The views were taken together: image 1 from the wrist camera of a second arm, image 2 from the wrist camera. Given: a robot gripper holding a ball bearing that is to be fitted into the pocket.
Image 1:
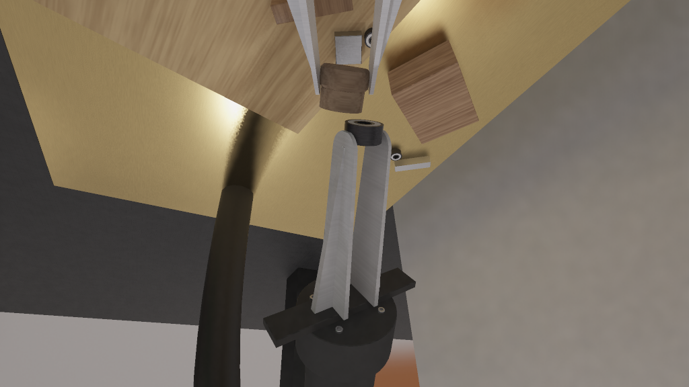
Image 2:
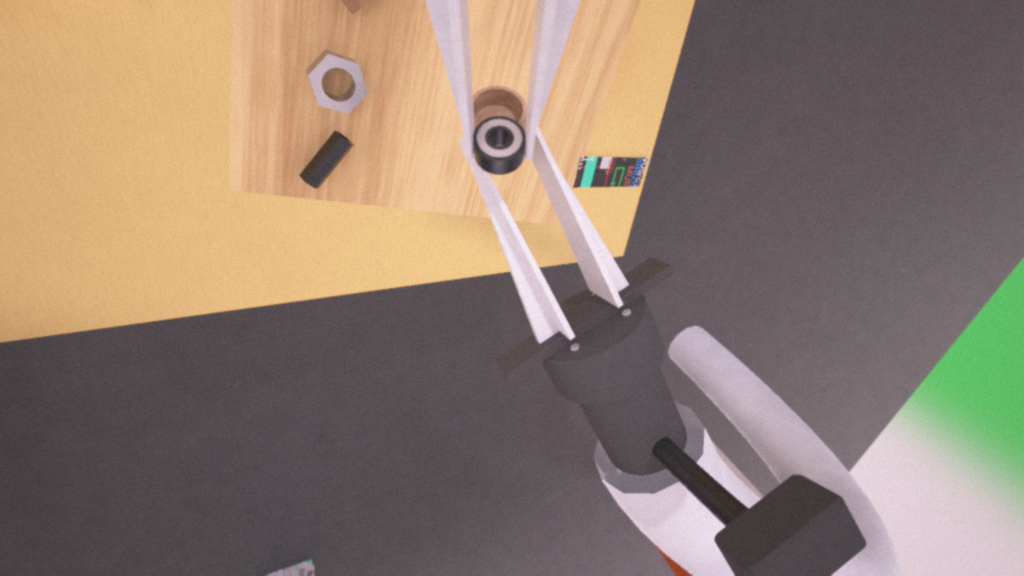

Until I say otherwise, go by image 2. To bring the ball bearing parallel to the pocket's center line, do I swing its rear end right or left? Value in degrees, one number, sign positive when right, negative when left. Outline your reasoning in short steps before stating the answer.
Leading end at [499, 152]
10 mm back along its center line: [499, 137]
If it were straight, that would be at [500, 136]
The difference has a component of 1.0 px left
At about 2.55 px/mm, that's 1.0 / 2.55 = 0.4 mm
Its rear end leans asin(0.4 / 10) = 2° that way, so its leading end points right
Final answer: +2
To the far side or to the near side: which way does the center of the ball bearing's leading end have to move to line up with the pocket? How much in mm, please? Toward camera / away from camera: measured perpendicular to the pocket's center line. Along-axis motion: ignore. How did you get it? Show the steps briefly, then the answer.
Image 2: leading end at [499, 152], pocket at [498, 108]
Image 1: leading end at [364, 122], pocket at [340, 108]
Let g be the gap along the axis, d the offset away from image 2's camera, and s the offset to the right in image 2
s ≈ 1.9 mm
In image 2 it looks -17.1 mm out along the axis: 0.67 g + 0.74 d = -17.1
In image 1 it looks 5.4 mm out along the axis: 0.99 g - 0.12 d + 0.09 s = 5.4
Solving: g = 2.2 mm, d = -25.1 mm
Final answer: far side, 25.1 mm
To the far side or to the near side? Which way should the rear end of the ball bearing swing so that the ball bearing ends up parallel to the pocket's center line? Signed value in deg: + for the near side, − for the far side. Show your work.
If it were straight, the ball bearing would be seen about 37° from end-on
It's seen about 35° from end-on
Its rear end leans 37 - 35 = 2° to the near side, so its leading end points to the far side
Final answer: -2
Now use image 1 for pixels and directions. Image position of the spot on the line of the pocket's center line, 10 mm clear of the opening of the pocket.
[338, 125]
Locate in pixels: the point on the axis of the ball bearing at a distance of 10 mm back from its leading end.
[362, 141]
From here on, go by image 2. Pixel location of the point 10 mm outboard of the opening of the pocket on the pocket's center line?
[499, 91]
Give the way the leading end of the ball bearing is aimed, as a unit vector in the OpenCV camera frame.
[-0.04, 0.32, 0.95]
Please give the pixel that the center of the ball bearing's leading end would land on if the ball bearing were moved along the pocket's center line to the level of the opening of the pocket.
[498, 156]
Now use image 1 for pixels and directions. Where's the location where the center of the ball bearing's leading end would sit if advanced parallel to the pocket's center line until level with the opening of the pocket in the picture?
[365, 118]
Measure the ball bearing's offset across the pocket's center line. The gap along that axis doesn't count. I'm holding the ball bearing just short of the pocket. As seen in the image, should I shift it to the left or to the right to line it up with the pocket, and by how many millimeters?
To the left, 14.4 mm
